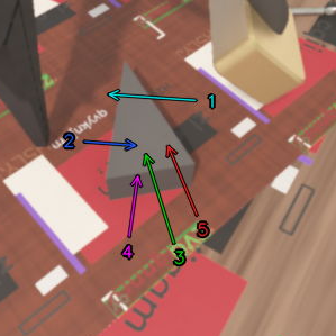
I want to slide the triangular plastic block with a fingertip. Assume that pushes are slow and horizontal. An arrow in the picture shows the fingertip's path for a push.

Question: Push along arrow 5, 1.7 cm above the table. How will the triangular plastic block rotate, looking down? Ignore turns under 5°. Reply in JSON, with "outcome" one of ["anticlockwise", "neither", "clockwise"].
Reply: {"outcome": "anticlockwise"}
